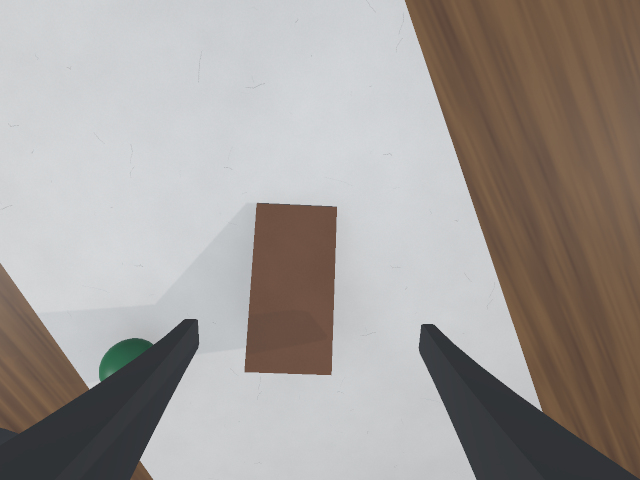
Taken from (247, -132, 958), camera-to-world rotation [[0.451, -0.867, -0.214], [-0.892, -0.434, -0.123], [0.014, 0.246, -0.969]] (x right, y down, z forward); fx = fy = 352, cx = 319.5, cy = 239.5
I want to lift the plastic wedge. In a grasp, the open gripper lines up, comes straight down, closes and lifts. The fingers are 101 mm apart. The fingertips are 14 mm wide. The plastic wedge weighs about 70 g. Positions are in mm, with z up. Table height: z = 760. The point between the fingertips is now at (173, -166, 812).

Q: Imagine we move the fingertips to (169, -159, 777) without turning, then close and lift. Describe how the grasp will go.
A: It's held firmly, and lifts cleanly.
